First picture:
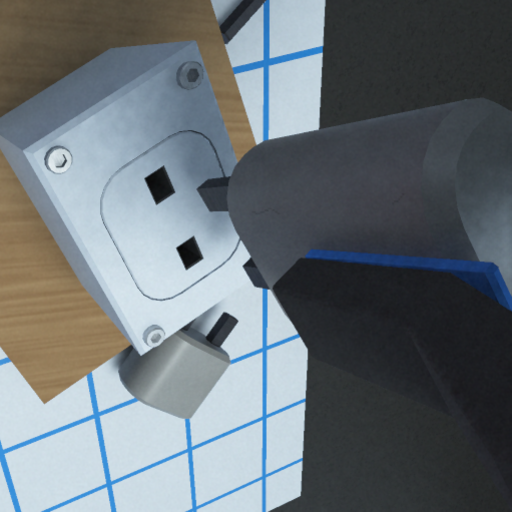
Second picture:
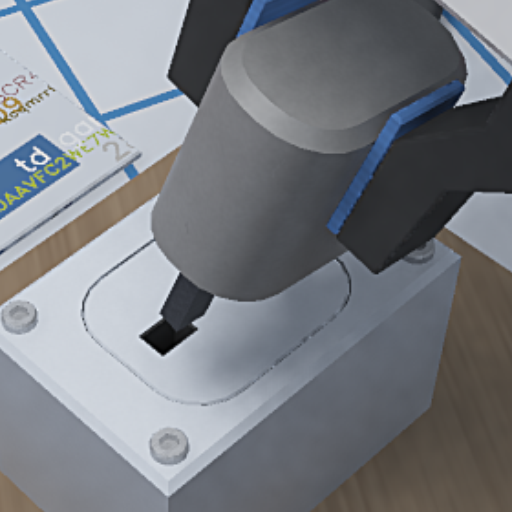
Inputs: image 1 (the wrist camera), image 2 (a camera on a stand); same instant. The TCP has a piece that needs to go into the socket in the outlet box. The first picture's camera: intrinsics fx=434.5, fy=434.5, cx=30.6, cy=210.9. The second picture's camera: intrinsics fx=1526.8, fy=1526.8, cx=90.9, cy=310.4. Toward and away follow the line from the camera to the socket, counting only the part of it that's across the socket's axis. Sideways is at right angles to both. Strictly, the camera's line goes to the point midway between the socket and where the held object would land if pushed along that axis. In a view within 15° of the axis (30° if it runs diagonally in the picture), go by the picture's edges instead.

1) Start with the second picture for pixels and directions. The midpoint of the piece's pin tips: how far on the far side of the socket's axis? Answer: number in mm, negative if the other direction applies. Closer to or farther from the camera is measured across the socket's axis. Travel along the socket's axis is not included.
-7.2
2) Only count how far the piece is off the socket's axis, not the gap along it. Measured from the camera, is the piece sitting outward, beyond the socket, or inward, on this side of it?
Inward
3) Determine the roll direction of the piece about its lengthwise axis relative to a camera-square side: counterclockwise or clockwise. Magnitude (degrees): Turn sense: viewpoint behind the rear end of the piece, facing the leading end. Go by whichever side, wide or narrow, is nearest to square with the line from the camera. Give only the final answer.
23° clockwise
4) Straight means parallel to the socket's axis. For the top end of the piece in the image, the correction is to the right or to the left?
left
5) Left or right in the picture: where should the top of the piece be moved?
Left
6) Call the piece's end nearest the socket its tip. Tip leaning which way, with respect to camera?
Toward the camera.
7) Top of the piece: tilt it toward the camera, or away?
Toward
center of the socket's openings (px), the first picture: (175, 220)
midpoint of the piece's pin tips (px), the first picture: (230, 233)
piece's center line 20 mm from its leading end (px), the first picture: (309, 237)
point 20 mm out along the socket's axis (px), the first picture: (230, 251)
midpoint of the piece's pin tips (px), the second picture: (228, 287)
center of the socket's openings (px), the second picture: (216, 296)
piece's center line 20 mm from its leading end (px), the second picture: (273, 203)
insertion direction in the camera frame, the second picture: [0.05, 0.63, 0.77]
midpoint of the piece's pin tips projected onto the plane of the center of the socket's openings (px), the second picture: (226, 330)
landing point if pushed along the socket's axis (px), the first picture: (200, 219)
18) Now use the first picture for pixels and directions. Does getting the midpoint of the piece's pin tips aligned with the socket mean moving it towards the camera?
yes
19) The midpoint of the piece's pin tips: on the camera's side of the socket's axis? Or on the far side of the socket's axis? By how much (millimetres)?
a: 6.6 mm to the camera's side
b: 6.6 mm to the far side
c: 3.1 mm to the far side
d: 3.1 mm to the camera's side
b
